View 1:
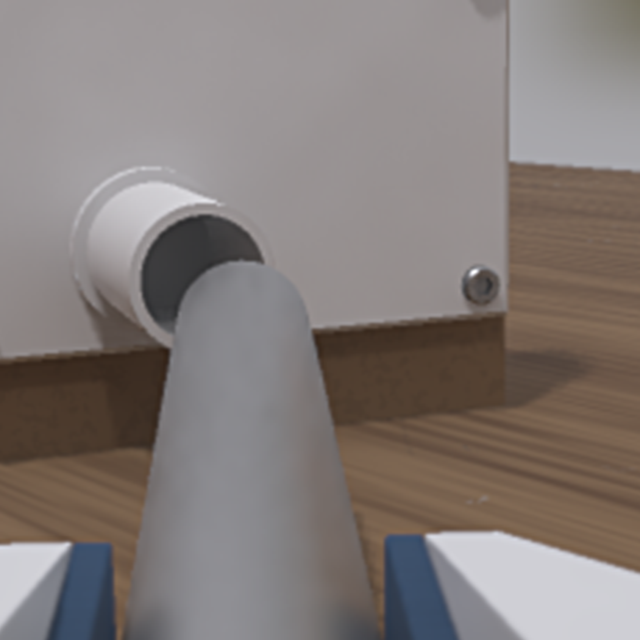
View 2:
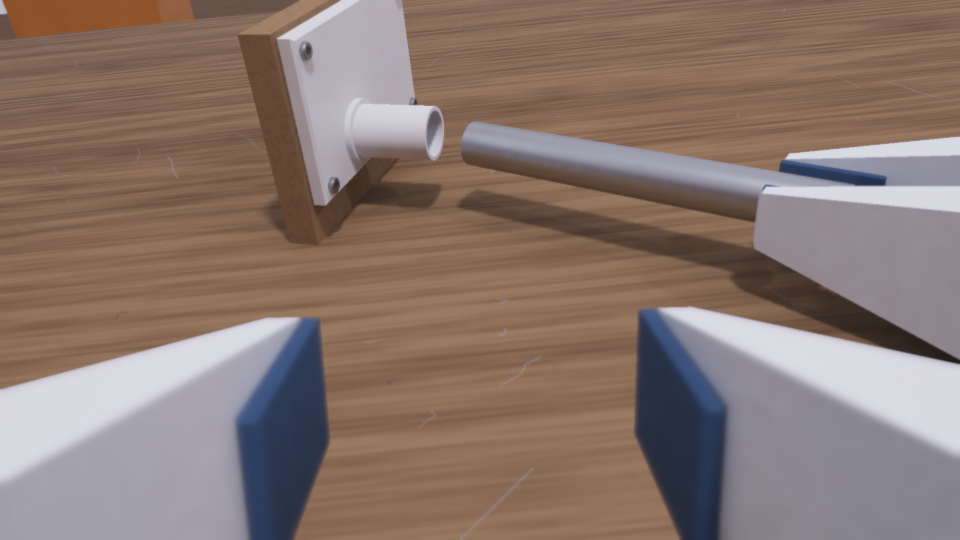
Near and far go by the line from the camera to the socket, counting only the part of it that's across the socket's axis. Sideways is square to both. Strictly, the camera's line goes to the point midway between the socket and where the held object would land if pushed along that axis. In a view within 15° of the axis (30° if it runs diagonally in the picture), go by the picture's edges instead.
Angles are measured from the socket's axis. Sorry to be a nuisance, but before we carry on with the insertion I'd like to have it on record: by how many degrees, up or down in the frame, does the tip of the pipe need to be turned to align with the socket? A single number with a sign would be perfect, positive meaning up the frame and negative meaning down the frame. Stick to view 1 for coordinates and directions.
-9°
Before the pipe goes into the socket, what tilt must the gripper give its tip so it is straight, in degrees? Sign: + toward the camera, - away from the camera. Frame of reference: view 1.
+13°
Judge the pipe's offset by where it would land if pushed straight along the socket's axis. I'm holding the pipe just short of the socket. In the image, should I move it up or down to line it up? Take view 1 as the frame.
up
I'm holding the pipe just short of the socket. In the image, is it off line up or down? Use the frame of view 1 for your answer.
down
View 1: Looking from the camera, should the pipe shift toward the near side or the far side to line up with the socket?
Near side
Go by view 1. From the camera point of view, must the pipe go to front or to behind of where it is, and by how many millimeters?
To front, 3.0 mm
